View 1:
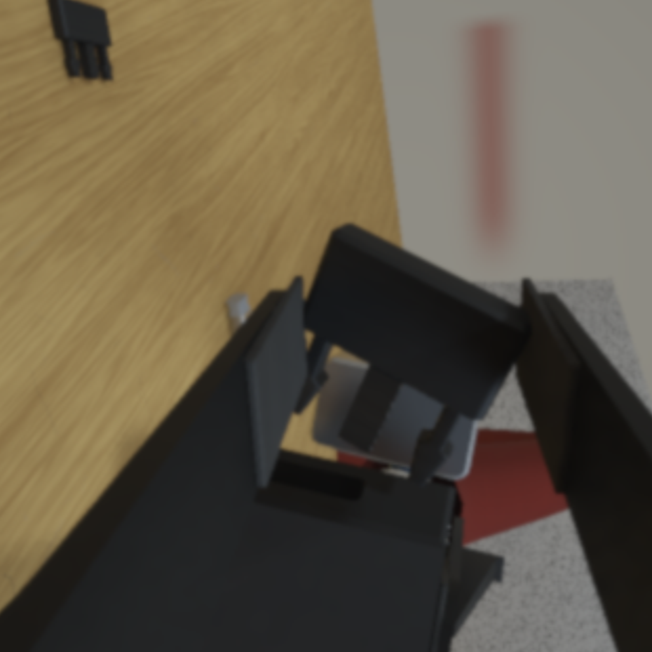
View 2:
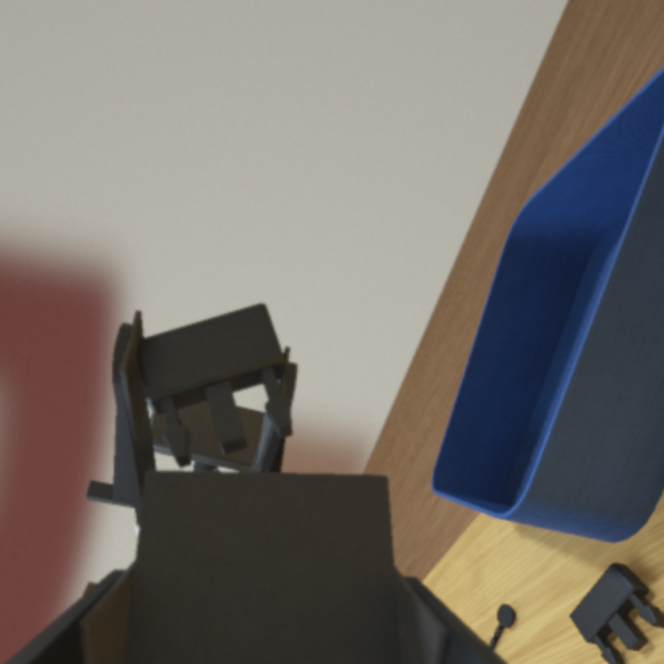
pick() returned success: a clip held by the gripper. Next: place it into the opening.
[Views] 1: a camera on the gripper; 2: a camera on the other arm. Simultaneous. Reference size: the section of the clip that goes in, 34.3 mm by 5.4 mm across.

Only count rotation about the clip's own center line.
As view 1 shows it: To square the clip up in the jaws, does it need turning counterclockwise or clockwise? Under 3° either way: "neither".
counterclockwise
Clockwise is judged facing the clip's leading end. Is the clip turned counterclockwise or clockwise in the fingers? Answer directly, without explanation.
counterclockwise
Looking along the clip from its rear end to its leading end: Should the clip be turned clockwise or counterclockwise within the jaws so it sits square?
counterclockwise
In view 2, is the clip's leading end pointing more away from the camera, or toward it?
toward
